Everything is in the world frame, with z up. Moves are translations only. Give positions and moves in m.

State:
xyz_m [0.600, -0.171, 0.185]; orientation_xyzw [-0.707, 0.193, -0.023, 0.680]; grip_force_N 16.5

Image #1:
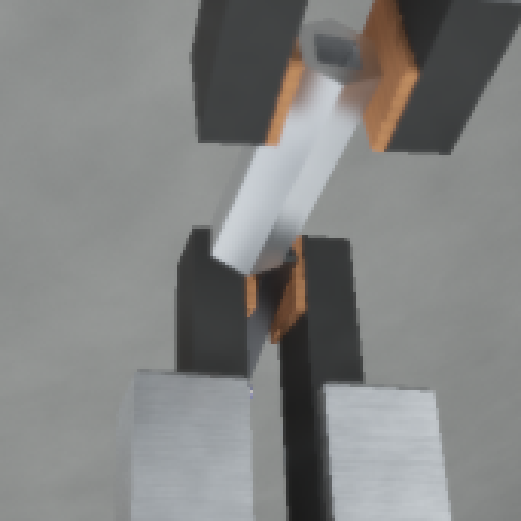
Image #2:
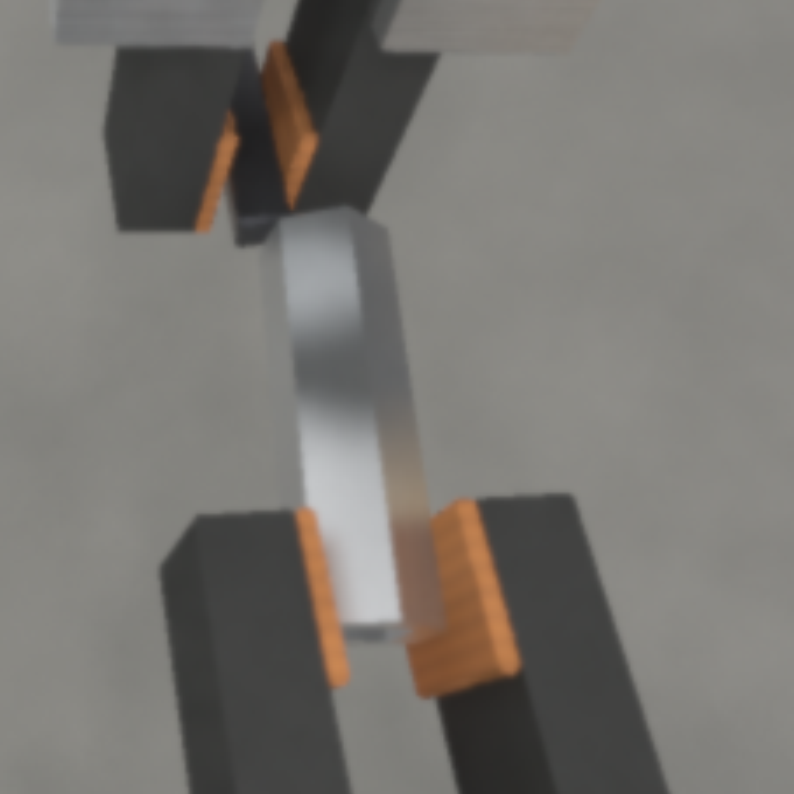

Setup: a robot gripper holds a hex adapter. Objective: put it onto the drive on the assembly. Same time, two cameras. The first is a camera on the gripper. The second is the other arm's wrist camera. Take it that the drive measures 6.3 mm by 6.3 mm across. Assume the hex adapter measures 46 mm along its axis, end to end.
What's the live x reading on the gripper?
0.600 m
